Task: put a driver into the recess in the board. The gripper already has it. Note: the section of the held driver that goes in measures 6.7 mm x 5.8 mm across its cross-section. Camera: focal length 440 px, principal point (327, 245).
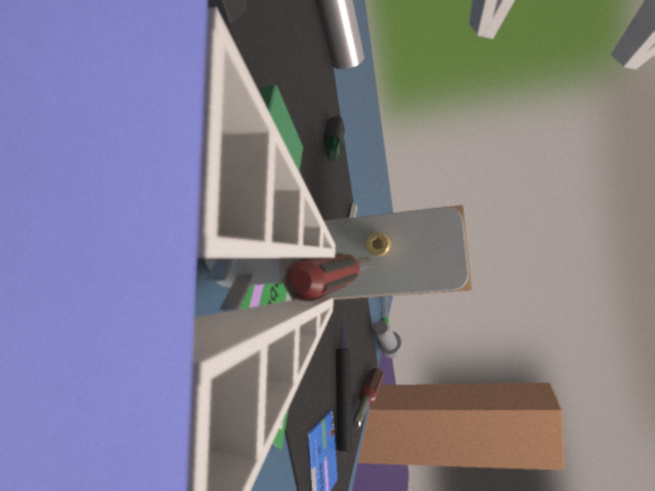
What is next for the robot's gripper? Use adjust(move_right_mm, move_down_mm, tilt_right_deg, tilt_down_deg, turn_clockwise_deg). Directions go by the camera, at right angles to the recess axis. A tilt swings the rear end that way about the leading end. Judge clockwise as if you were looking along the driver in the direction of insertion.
adjust(4.0, -11.0, 1, -4, -7)
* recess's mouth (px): (376, 243)
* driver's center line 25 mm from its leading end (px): (356, 265)
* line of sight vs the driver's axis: 12.2 degrees
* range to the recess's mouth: 25.6 cm
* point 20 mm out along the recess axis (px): (371, 242)
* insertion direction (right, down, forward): [0.27, 0.05, 0.96]
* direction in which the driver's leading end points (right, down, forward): [0.29, -0.02, 0.96]
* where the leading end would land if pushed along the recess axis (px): (370, 262)
